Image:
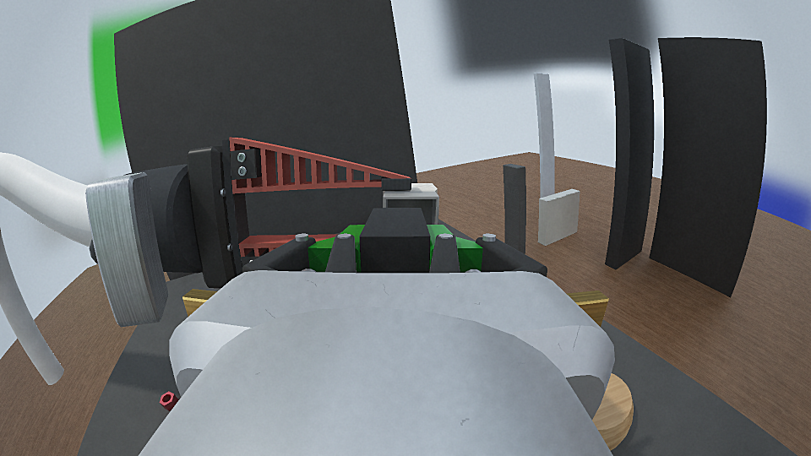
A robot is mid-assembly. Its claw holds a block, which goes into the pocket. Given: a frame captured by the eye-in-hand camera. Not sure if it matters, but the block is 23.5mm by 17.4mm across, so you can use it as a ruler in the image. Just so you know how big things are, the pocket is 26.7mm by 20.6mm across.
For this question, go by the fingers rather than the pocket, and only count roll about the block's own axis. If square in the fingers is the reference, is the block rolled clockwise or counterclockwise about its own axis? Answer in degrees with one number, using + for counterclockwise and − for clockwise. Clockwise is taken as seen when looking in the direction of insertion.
0.5
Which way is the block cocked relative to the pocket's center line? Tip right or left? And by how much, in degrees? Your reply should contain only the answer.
0.0°
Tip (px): [397, 224]
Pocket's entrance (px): [411, 218]
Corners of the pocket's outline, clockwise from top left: [385, 199], [436, 199], [435, 236], [386, 236]
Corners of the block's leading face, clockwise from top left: [373, 207], [421, 207], [420, 241], [374, 241]
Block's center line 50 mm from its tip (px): [395, 259]
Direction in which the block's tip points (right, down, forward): [0.00, -0.26, 0.97]
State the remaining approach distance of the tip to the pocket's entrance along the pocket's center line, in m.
Can't tell exactly when looking along the axis: roughly 0.0000 to 0.0130 m. A look from the side would help.
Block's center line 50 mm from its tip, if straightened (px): [395, 259]
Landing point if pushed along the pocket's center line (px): [397, 219]
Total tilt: 0.0°
